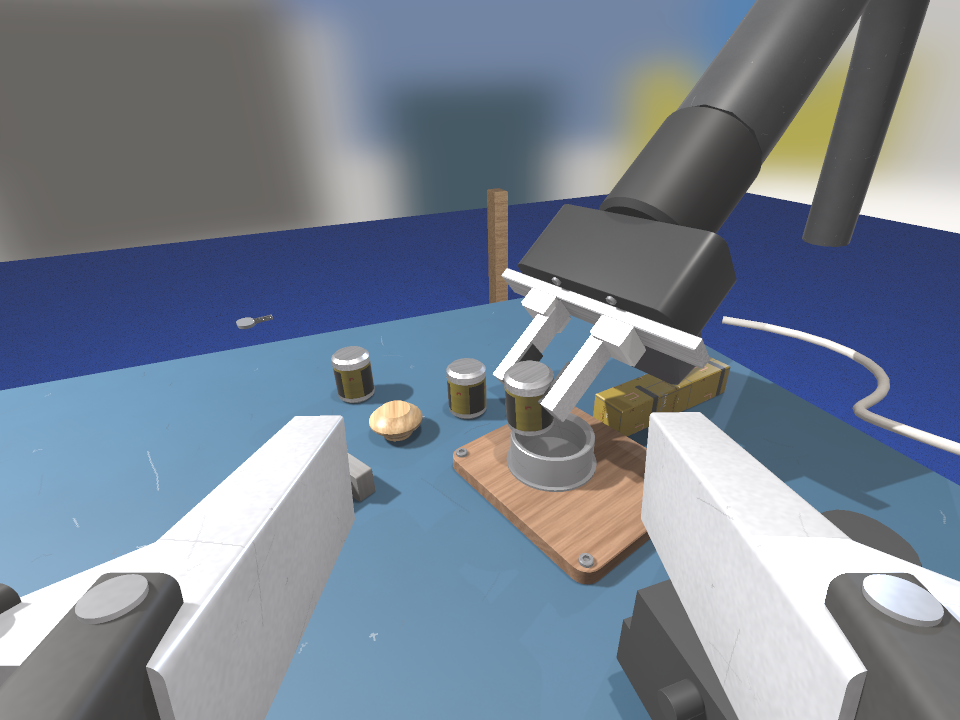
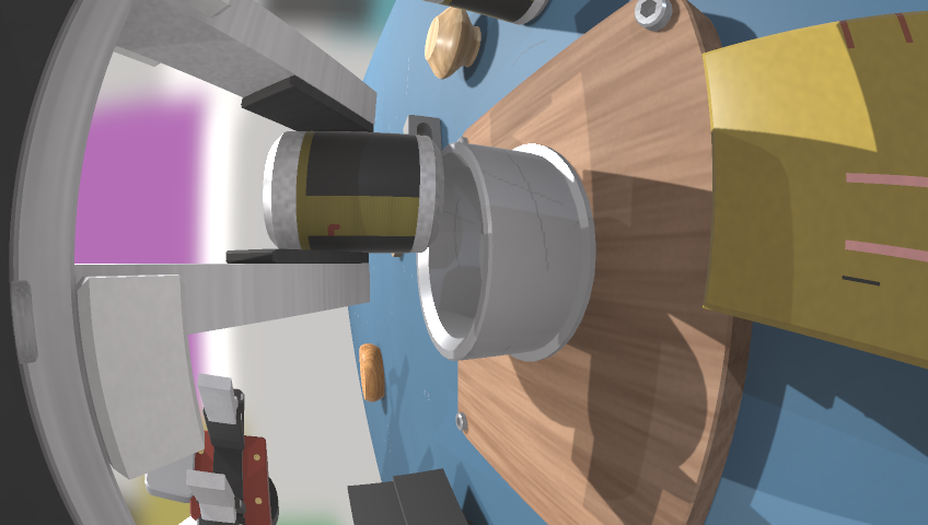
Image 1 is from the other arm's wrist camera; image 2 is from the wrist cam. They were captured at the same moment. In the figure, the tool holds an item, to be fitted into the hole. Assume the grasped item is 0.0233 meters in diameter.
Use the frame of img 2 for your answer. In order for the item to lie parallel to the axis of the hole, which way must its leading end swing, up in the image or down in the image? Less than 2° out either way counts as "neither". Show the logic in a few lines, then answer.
Leading end at [432, 194]
30 mm back along its center line: [281, 192]
If it were straight, that would be at [279, 189]
The difference has a component of 2.1 px down in the image
At about 5.27 px/mm, that's 2.1 / 5.27 = 0.4 mm
Its back end leans asin(0.4 / 30) = 1° that way, so its leading end points up in the image
Final answer: neither
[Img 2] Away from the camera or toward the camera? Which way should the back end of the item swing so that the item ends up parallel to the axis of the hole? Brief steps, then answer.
Leading end at [432, 194]
30 mm back along its center line: [281, 192]
If it were straight, that would be at [279, 189]
The difference has a component of 1.8 px away from the camera
At about 0.87 px/mm, that's 1.8 / 0.87 = 2.1 mm
Its back end leans asin(2.1 / 30) = 4° that way, so its leading end points toward the camera
Final answer: Toward
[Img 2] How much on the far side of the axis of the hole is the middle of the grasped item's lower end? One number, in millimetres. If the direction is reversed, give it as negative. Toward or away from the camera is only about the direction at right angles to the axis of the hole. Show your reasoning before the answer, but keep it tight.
Img 2: leading end at [432, 194], hole at [442, 251]
Img 1: leading end at [530, 423], hole at [552, 432]
Let g be the gap along the axis, d the offset away from img 2's camera, and s the offset downward in img 2
s ≈ -10.9 mm
In img 2 it looks 2.1 mm out along the axis: 0.95 g + 0.31 d + 0.03 s = 2.1
In img 1 it looks -11.1 mm across the axis (right is positive): -0.77 d + 0.64 s = -11.1
Solving: g = 0.8 mm, d = 5.4 mm
Final answer: 5.4
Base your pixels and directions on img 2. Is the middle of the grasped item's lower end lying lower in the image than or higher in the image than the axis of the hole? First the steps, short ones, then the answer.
Leading end at [432, 194], hole at [442, 251]
Gap along the axis ≈ 0.8 mm
Pushed straight in, it lands at [436, 194]
Its miss has a component of 56.3 px up in the image
Scale that way ≈ 5.16 px/mm
Offset = 56.3 / 5.16 = 10.9 mm
Final answer: Higher
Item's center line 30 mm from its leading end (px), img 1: [528, 373]
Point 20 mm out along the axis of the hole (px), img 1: [554, 398]
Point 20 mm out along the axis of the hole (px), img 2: [333, 250]
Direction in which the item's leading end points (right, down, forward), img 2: [0.95, 0.00, 0.31]
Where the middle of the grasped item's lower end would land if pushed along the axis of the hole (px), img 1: [530, 425]
